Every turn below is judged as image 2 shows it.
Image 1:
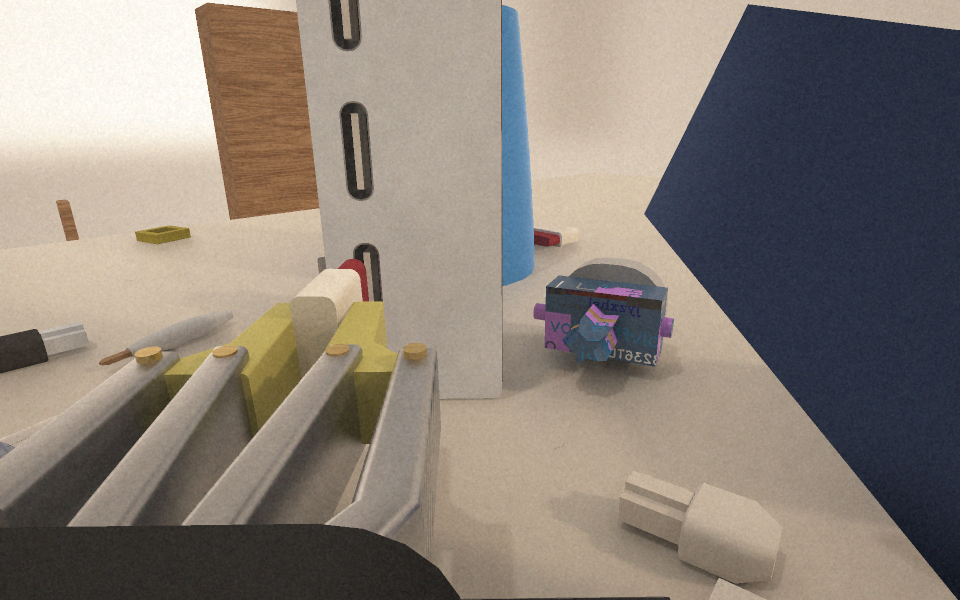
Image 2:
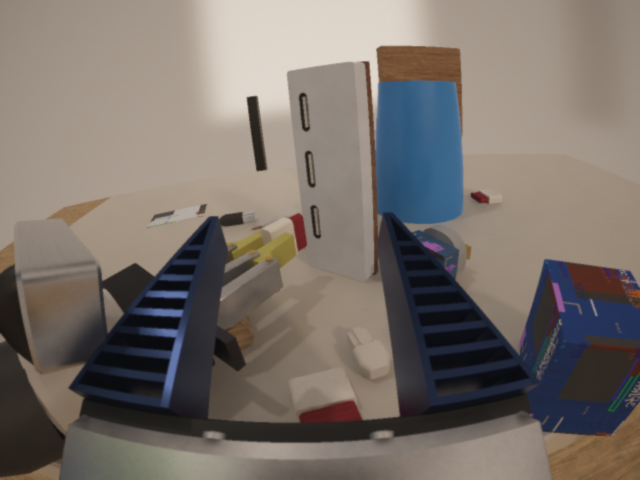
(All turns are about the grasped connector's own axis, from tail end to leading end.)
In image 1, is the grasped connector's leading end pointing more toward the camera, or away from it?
away

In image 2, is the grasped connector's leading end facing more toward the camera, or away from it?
away
